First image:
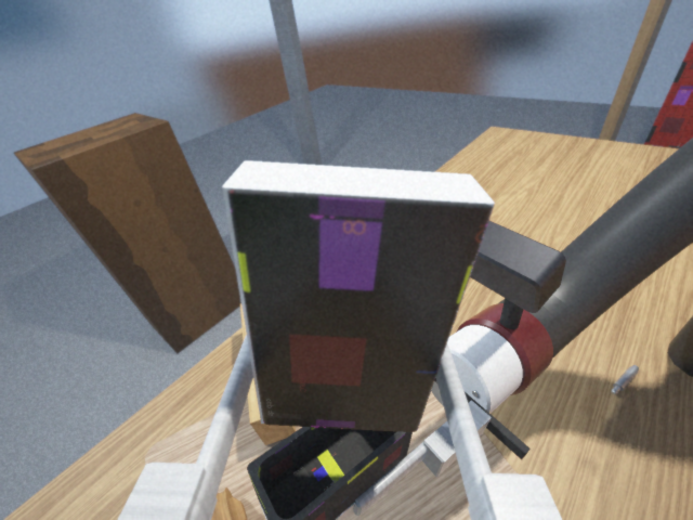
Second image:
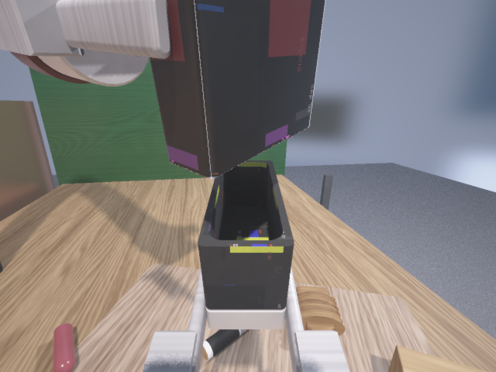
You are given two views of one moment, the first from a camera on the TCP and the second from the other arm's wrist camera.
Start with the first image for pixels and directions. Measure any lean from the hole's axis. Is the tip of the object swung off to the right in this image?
No.

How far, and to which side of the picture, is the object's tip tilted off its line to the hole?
3° to the left

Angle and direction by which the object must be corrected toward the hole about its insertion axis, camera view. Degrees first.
38° counterclockwise

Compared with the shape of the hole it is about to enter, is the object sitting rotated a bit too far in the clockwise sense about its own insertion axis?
Yes

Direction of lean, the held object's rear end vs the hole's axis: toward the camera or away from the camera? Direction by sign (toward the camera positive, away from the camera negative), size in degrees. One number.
-1

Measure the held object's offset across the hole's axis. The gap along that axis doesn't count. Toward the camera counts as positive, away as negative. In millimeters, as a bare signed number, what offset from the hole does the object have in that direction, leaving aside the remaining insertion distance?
-4.7
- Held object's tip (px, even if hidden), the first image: [341, 405]
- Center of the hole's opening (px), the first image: [335, 443]
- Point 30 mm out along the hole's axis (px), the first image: [335, 411]
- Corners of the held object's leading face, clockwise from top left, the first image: [271, 382], [411, 390], [418, 431], [262, 423]
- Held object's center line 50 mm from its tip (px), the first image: [347, 331]
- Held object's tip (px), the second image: [250, 142]
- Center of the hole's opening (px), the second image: [245, 190]
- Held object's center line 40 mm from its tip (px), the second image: [251, 31]
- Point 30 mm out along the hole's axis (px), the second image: [245, 131]
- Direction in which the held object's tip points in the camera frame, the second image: [0.01, 0.86, 0.52]
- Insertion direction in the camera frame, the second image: [0.00, 0.88, 0.47]
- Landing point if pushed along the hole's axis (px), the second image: [250, 195]
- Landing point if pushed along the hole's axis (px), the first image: [340, 434]

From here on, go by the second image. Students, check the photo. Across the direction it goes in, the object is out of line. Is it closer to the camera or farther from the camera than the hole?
Closer

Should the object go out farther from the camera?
Yes
